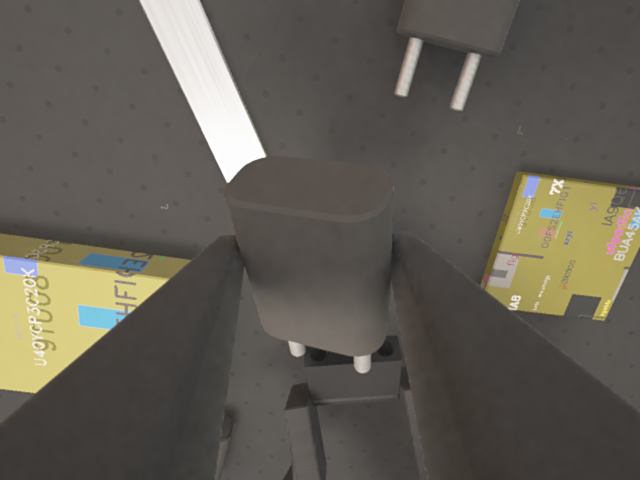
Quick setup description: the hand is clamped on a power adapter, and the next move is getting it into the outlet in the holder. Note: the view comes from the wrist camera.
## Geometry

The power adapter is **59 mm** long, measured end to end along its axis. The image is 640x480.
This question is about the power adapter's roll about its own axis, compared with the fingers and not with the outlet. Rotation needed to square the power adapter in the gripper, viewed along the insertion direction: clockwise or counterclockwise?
Counterclockwise
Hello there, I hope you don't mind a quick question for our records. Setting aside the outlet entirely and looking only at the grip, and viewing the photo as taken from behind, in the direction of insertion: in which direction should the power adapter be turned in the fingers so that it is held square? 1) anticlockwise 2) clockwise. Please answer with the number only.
1
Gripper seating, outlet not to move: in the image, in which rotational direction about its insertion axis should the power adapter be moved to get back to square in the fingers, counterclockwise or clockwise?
Counterclockwise
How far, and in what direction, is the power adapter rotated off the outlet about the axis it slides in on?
20 degrees clockwise
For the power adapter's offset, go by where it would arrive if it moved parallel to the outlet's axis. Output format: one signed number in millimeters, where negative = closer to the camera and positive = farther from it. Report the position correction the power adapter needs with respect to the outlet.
1.9
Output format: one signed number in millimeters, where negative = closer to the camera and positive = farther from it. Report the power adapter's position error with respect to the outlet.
-1.9
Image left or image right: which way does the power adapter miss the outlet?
Image left
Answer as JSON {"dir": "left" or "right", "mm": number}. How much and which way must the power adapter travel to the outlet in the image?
{"dir": "right", "mm": 6.4}
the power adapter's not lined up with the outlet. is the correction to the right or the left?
to the right
